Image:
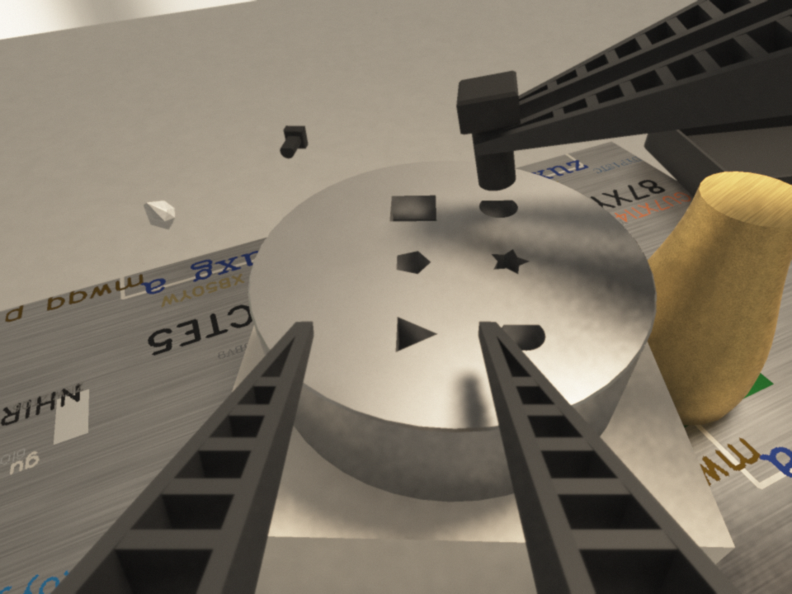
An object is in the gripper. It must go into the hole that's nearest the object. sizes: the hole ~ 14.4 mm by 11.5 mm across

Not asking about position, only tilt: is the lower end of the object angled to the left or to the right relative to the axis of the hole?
Right

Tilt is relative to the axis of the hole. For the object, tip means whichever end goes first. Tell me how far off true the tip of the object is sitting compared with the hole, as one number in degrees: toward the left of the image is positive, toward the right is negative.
-11°

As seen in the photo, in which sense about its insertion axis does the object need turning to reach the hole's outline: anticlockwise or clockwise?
anticlockwise
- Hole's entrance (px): (498, 206)
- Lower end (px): (497, 181)
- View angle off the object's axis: 59°
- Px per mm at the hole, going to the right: 2.7
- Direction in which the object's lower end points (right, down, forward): [0.23, 0.71, 0.66]
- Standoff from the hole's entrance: 11.0 mm
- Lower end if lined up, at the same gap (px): (501, 180)
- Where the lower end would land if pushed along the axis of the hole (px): (494, 207)
